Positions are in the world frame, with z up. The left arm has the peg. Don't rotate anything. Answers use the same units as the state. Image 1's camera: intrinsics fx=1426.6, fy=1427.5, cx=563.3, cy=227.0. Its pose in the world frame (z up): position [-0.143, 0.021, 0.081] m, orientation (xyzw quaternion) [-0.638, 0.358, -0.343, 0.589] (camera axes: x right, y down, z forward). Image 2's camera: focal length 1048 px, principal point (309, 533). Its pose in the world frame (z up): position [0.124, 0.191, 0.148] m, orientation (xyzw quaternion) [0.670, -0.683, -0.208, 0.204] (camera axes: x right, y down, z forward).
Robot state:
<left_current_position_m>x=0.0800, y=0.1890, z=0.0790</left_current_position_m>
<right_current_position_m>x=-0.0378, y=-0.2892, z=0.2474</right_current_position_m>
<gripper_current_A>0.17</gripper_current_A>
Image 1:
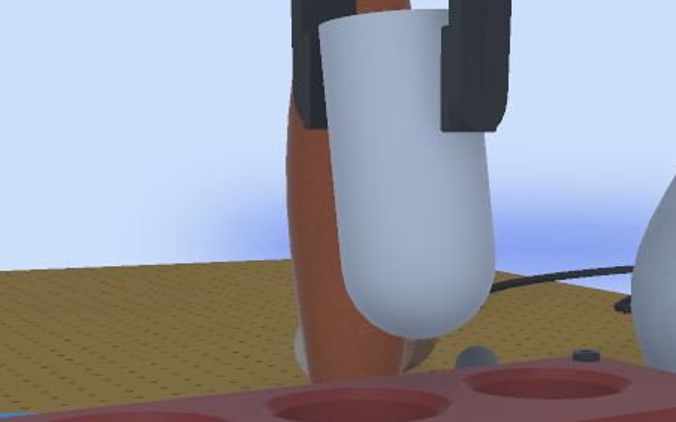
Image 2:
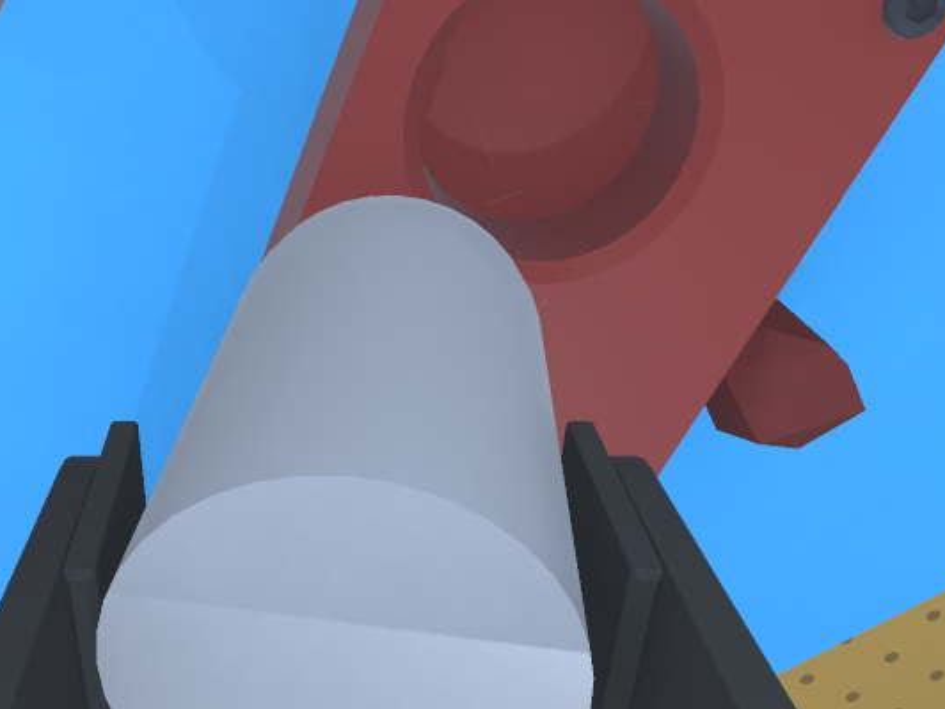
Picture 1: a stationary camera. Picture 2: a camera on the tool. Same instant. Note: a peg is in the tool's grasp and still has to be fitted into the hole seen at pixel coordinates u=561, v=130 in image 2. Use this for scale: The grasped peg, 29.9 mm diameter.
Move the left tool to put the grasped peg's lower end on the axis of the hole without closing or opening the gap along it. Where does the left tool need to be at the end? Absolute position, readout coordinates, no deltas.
x=0.0951, y=0.1706, z=0.0790

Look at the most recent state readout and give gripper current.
0.17 A
